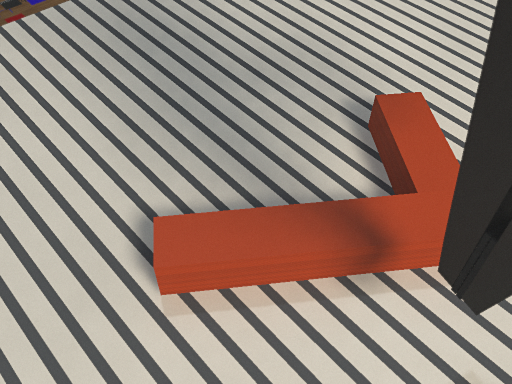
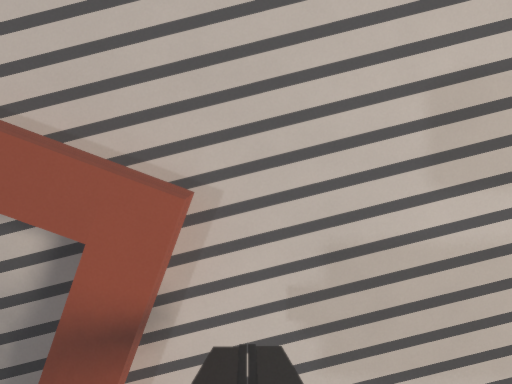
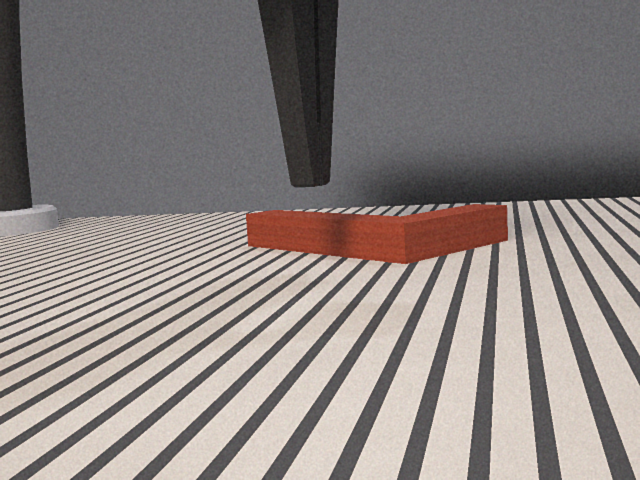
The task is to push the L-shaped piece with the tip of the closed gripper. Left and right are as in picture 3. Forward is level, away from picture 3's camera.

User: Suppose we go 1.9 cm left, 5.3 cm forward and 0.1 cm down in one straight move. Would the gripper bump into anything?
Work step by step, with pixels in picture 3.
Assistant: Path of the gripper's tip: (310, 186) to (280, 184)
Height above the table: 4.4 cm to 4.3 cm
Nothing is in the way.
Answer: No.
